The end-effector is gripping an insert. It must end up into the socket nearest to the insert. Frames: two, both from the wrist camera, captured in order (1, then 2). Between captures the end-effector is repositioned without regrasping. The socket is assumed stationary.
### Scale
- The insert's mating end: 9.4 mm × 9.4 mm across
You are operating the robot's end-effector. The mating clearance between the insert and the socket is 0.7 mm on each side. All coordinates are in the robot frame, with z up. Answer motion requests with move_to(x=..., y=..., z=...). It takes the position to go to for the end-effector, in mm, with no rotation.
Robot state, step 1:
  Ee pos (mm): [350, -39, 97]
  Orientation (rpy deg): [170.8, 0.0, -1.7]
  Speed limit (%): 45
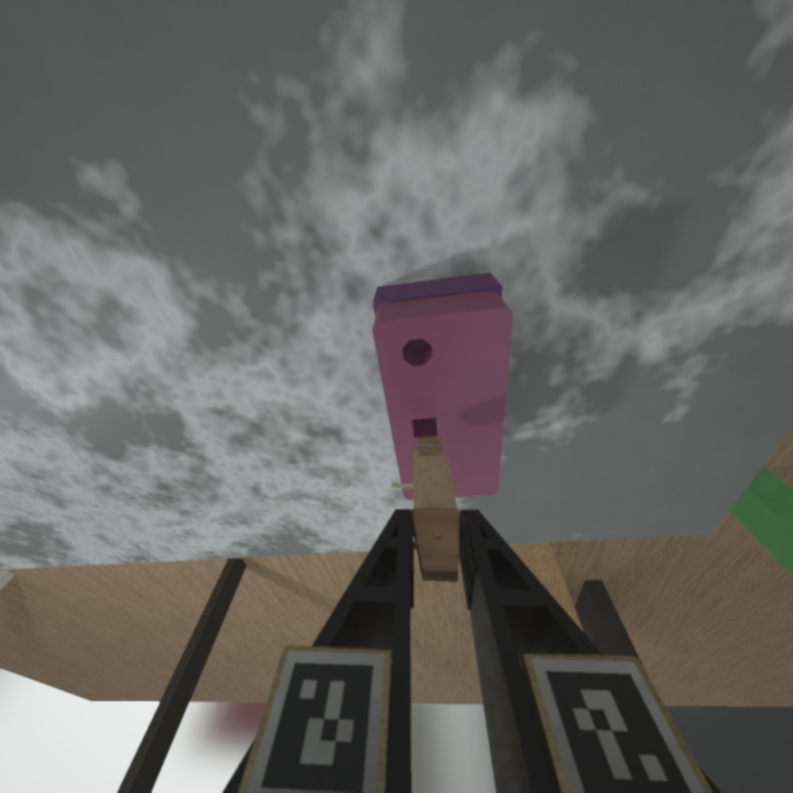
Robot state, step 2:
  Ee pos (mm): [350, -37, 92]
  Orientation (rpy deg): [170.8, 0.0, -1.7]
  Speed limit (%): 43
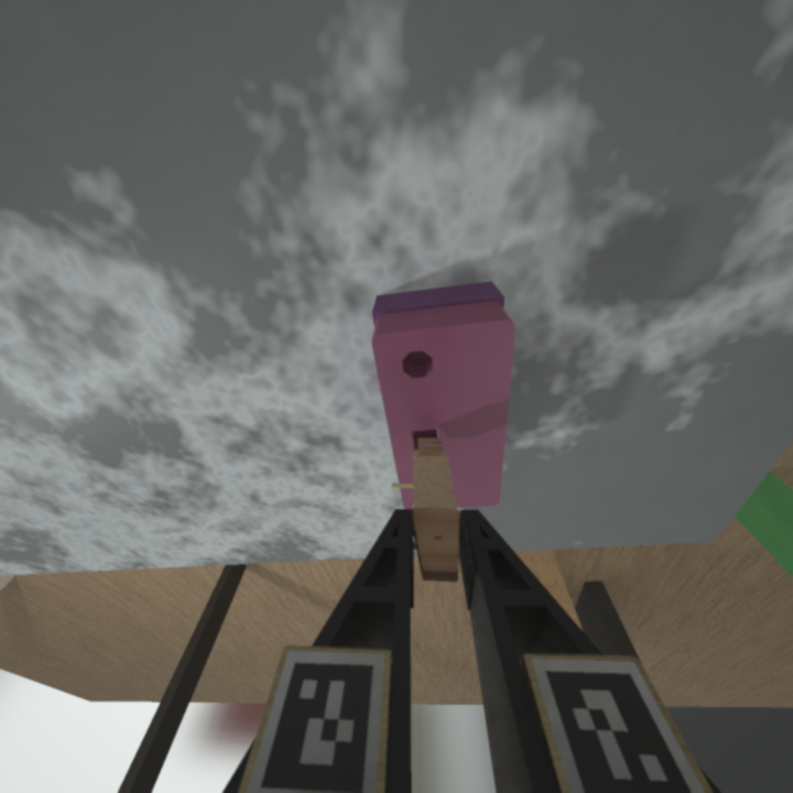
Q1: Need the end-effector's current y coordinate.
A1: -37 mm
